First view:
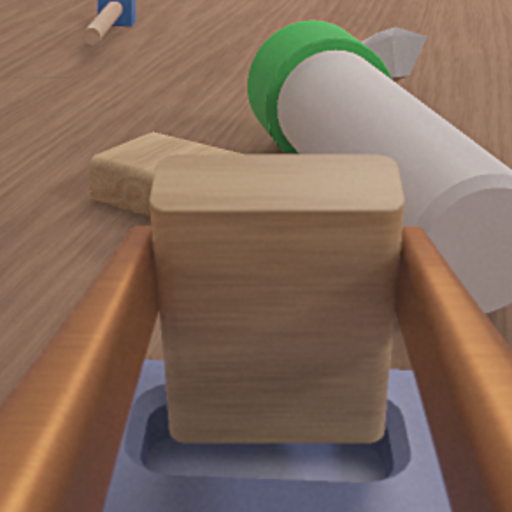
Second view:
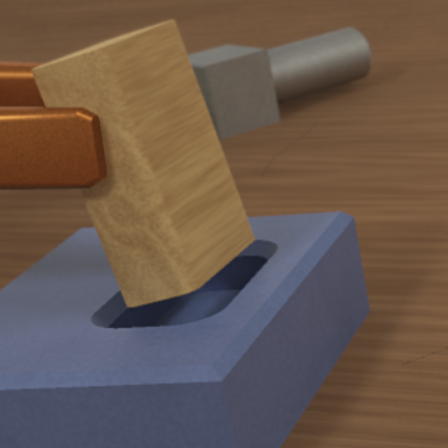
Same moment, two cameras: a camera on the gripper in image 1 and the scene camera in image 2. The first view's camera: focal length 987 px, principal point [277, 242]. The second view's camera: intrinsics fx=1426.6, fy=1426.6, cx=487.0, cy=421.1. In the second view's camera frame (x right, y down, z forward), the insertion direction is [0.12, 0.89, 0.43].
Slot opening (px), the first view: [268, 428]
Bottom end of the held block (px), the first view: [277, 410]
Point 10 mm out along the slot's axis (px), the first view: [271, 363]
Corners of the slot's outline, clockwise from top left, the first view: [151, 388], [385, 397], [399, 473], [135, 463]
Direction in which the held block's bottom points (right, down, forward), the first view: [0.00, 0.82, 0.57]
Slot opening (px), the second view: [188, 281]
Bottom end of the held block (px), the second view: [194, 271]
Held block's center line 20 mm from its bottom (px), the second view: [145, 146]
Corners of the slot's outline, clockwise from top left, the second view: [93, 324], [176, 248], [273, 242], [203, 319]
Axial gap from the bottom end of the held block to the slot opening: 1.8 mm
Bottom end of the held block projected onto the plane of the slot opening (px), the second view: [196, 283]
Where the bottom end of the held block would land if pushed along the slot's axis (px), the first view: [276, 421]
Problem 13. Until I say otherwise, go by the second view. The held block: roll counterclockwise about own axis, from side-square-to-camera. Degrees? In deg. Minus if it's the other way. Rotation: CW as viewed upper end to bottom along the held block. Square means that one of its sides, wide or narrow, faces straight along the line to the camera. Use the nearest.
-27
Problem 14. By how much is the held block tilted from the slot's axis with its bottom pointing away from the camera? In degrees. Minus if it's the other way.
-7
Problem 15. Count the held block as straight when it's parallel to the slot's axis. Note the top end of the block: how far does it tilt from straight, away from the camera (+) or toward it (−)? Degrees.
7°
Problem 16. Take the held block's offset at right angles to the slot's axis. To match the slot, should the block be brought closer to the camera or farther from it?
Farther
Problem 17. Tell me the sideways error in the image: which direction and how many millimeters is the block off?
Right, 1.1 mm
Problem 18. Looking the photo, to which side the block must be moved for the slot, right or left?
Left
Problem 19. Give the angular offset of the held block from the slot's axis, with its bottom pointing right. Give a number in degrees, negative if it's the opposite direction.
8
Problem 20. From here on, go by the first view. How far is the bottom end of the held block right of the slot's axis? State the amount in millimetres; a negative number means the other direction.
1.0
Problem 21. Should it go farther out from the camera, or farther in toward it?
Farther in toward the camera, 1.7 mm.
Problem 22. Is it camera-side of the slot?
No.
